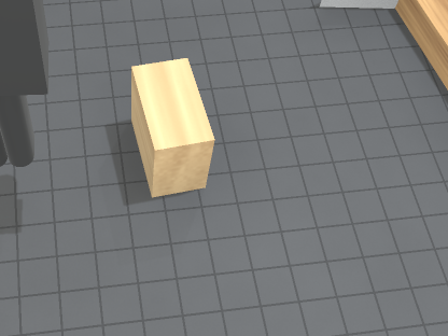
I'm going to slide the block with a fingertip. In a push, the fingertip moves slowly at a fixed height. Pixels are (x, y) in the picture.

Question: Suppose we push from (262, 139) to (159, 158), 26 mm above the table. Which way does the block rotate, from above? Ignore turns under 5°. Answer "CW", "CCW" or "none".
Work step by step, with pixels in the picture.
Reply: In the picture, it goes mostly left.
The center of mass is at (169, 128). Projected to the push's height, it's at (170, 121).
The push's line passes below the center of mass.
Pushing left, below the center of mass, turns it clockwise.
Answer: CW
